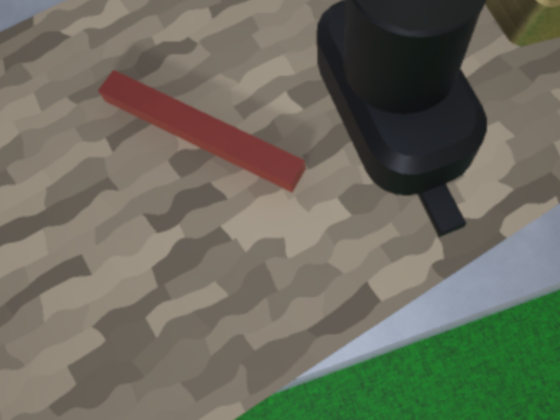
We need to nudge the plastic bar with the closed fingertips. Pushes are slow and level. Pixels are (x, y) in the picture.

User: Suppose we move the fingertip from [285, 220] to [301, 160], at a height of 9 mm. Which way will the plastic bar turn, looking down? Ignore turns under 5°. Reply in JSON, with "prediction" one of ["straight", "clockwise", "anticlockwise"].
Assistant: {"prediction": "anticlockwise"}
